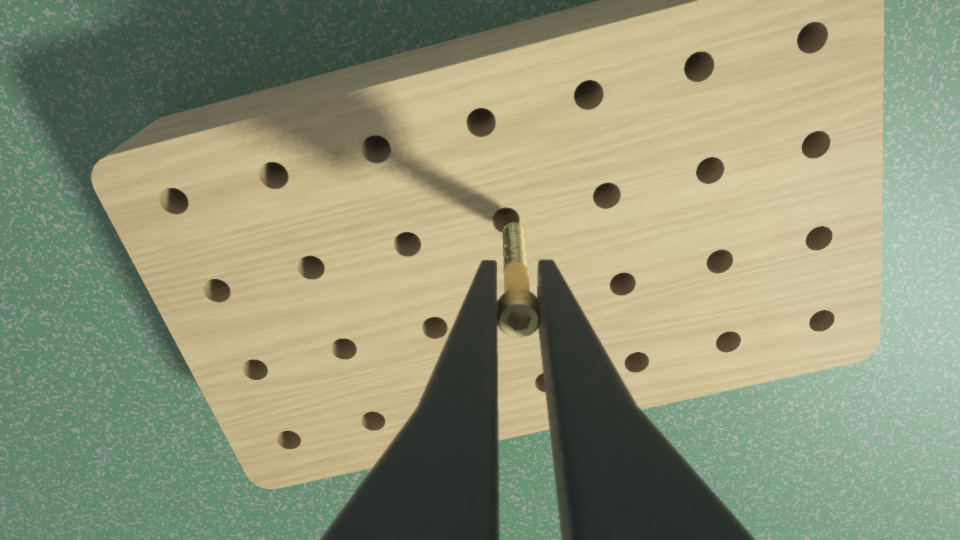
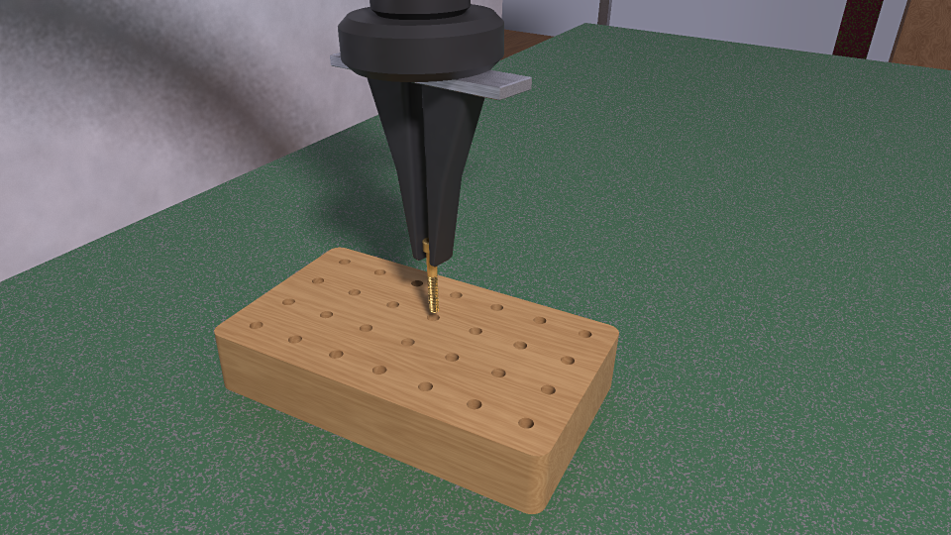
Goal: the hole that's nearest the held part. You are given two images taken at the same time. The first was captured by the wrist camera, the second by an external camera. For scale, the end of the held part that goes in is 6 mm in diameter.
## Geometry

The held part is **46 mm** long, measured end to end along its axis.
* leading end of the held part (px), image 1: (513,232)
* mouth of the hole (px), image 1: (506,220)
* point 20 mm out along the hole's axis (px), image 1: (511,251)
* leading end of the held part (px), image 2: (434,310)
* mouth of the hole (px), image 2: (433,317)
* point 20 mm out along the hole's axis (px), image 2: (433,288)
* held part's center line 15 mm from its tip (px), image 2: (433,288)
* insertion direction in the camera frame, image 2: [-0.03, 0.87, 0.50]
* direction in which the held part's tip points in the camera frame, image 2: [0.01, 0.88, 0.47]
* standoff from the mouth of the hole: 6 mm
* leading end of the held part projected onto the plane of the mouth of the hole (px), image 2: (434,319)
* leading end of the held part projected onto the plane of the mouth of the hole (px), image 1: (511,223)
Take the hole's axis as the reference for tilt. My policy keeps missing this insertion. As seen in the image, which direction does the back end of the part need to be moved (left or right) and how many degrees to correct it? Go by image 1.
Right, 3 degrees
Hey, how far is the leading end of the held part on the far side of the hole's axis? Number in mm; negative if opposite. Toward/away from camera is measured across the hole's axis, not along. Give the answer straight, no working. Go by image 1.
1
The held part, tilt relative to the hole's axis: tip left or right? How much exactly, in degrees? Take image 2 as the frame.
right, 2°
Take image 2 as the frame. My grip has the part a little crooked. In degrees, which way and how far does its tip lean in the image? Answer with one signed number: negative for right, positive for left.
-2°
